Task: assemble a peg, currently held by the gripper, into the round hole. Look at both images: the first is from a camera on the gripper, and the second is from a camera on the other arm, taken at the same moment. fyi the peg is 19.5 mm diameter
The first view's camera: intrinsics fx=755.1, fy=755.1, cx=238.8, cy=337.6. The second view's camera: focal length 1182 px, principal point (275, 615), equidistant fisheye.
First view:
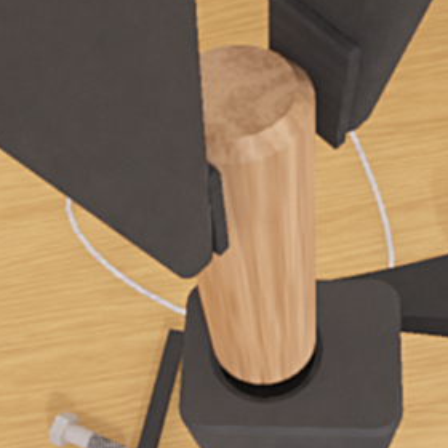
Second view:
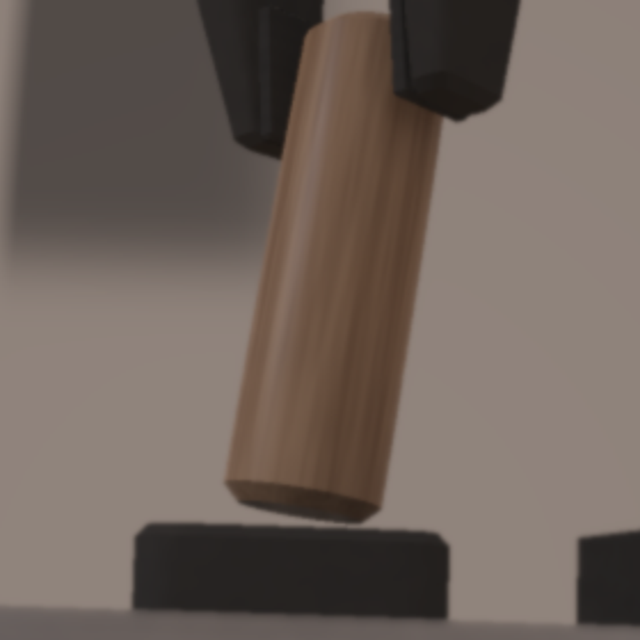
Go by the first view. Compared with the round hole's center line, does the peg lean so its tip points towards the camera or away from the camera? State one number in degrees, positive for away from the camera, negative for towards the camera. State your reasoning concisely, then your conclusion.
If it were straight, the peg would be seen about 21° from end-on
It's seen about 28° from end-on
Its rear end leans 28 - 21 = 7° away from the camera, so its tip points towards the camera
Answer: -7

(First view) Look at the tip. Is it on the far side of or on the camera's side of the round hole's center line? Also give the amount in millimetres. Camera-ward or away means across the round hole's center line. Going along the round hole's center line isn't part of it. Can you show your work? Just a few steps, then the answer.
The first view: tip at (264, 342), round hole at (265, 348)
The second view: tip at (299, 512), round hole at (298, 540)
Let g be the gap along the axis, d the offset away from the first view's camera, and s the offset to the right in the first view
s ≈ 0.0 mm
In the first view it looks 1.2 mm out along the axis: 0.34 g + 0.94 d = 1.2
In the second view it looks 3.4 mm out along the axis: 1.0 g - 0.01 d + 0.06 s = 3.4
Solving: g = 3.4 mm, d = 0.0 mm
Answer: 0.0 mm
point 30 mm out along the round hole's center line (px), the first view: (255, 284)
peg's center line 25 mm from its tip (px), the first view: (255, 270)
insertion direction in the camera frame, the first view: [0.09, 0.35, 0.93]
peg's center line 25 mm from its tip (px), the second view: (333, 314)
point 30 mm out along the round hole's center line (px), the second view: (306, 298)
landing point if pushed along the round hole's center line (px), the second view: (298, 540)
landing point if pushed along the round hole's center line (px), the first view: (265, 348)

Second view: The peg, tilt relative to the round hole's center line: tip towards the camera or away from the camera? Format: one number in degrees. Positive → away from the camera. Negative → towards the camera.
-1

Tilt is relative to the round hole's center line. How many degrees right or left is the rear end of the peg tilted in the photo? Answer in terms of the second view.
8° right.

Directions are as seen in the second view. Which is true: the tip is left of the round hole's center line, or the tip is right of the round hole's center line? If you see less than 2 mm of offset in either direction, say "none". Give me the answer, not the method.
none
